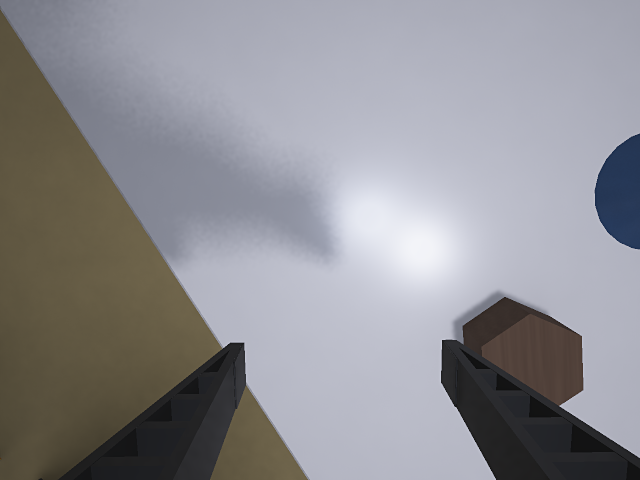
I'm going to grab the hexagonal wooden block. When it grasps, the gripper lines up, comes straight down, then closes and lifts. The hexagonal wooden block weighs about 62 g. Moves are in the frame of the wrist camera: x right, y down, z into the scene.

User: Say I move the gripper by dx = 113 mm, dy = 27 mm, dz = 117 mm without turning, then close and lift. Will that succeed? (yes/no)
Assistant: yes

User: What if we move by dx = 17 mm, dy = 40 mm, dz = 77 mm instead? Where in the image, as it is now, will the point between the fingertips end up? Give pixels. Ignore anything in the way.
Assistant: (367, 398)

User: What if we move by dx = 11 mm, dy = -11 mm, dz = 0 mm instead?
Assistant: (372, 331)

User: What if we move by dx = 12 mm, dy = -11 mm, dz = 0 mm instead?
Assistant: (374, 333)

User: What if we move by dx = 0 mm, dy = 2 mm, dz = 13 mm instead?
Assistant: (341, 357)
